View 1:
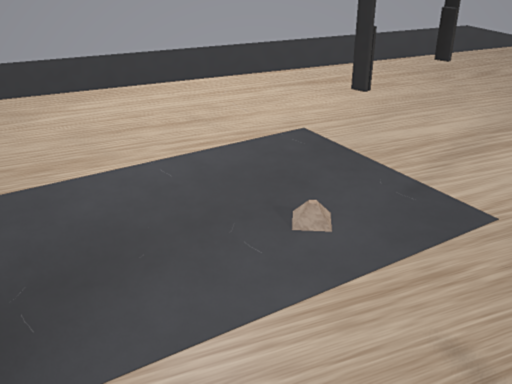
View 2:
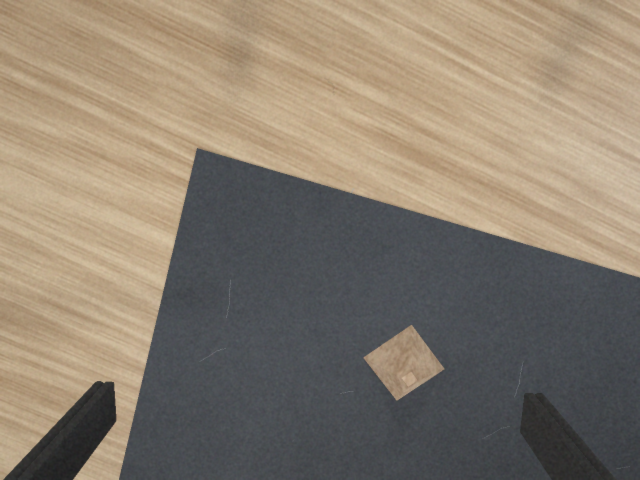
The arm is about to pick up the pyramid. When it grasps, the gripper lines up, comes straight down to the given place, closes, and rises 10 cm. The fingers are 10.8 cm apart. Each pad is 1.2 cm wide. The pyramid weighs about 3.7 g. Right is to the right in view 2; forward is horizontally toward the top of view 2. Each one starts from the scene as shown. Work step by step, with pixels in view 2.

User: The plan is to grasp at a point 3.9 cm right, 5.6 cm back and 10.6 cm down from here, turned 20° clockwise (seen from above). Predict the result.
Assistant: Open fingertips: [297, 358] and [497, 431]
Their height above the table: 0.9 cm
Way in: clear.
The fingers overlap it by 0.4 cm from their tips.
They meet a corner or a slope.
That's too steep for friction to hold.
Answer: It slips out of the fingers as they lift.

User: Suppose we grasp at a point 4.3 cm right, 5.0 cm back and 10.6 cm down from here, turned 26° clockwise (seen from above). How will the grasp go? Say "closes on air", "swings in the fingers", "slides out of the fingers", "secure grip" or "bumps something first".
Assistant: Open fingertips: [311, 337] and [500, 431]
Their height above the table: 0.9 cm
Way in: clear.
The fingers overlap it by 0.8 cm from their tips.
They meet a corner or a slope.
That's too steep for friction to hold.
Answer: slides out of the fingers
